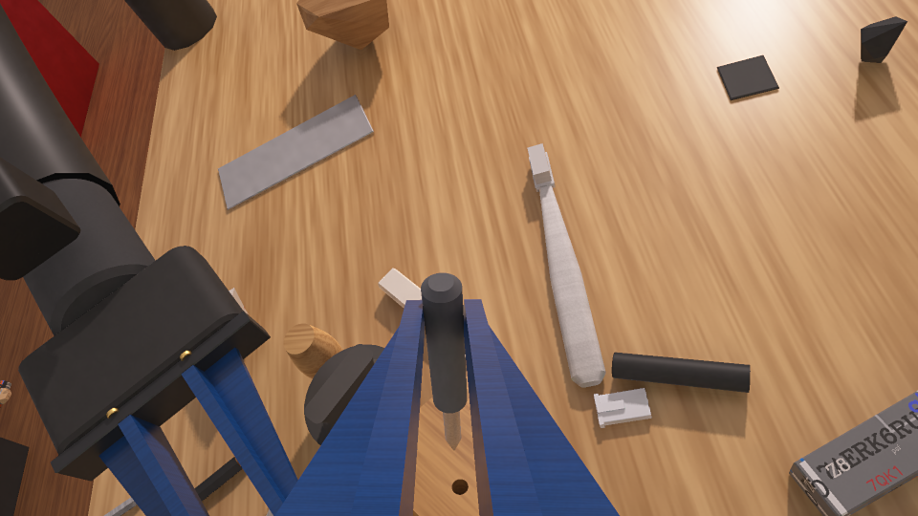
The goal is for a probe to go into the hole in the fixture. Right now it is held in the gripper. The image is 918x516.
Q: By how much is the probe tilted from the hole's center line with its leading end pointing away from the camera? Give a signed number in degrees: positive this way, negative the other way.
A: 0

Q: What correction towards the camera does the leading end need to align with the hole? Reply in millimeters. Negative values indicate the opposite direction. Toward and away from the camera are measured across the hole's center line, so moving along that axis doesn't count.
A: 0.0

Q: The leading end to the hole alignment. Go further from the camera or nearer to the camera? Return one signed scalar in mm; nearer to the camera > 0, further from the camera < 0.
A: 0.0

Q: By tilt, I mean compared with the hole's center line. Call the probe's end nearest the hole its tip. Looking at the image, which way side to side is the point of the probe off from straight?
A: Left

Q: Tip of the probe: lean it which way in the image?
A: Right

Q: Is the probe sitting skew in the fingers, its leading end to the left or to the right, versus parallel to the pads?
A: right
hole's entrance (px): (460, 486)
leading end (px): (454, 449)
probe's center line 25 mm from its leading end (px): (450, 408)
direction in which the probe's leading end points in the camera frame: [0.04, 0.71, 0.70]
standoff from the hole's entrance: 27.1 mm
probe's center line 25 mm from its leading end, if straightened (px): (447, 408)
